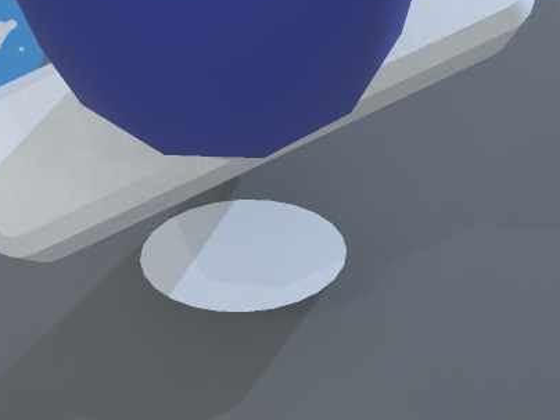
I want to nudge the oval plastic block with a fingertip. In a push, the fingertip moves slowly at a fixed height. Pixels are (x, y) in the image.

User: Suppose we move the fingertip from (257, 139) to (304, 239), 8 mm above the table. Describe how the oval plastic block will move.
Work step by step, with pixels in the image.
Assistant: In the image, it goes mostly down.
The center of mass is at (245, 257).
The push's line passes right of the center of mass.
Pushing down, right of the center of mass, turns it clockwise.
Answer: It slides, and turns clockwise by about 30° (seen from above).
